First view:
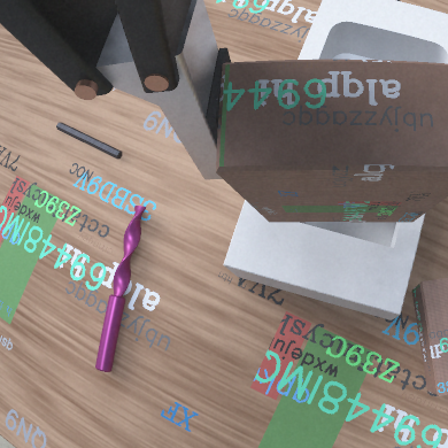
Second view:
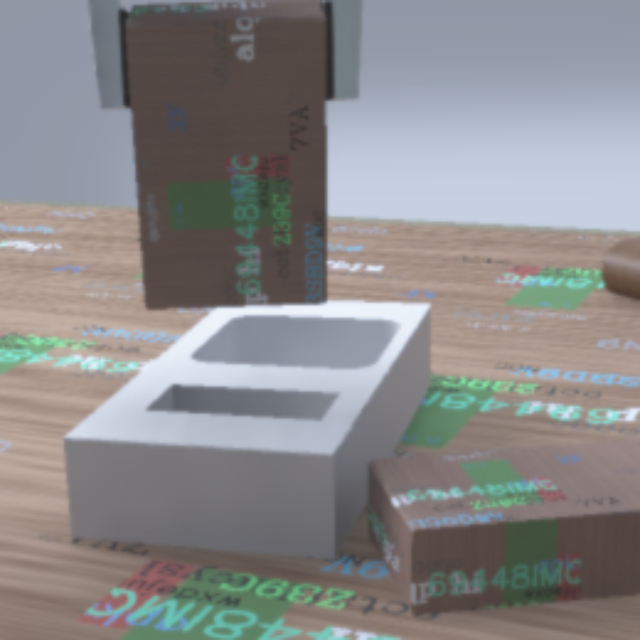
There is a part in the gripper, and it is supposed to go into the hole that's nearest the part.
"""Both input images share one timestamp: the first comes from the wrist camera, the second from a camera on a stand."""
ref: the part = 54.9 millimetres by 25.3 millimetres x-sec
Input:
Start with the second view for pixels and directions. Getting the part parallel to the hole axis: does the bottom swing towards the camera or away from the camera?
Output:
Towards
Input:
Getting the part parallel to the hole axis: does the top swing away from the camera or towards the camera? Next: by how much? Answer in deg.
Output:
Away, 9°
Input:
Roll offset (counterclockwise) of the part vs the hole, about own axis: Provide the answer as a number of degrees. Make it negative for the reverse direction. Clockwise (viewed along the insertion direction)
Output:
+16
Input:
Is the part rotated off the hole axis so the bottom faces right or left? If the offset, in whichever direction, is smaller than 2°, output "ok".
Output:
ok
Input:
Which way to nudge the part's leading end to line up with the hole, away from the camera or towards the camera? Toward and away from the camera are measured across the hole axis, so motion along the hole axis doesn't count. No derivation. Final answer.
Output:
Away
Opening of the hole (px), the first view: [341, 203]
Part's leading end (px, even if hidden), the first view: [340, 189]
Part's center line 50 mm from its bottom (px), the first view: [344, 155]
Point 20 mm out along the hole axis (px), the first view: [342, 188]
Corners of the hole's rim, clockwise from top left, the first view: [291, 161], [408, 192], [393, 248], [273, 215]
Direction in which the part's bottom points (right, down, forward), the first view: [0.00, 0.02, 1.00]
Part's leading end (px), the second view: [236, 292]
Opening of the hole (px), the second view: [243, 401]
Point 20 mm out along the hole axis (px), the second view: [241, 341]
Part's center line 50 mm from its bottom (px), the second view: [230, 132]
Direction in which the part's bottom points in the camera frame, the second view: [0.04, 0.87, 0.49]
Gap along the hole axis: 37.8 mm
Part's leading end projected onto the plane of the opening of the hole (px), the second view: [240, 408]
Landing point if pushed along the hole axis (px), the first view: [339, 218]
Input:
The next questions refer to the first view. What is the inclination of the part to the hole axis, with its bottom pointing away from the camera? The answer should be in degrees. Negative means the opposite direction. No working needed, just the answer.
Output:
+9
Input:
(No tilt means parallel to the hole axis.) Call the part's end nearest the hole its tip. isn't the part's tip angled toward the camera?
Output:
no
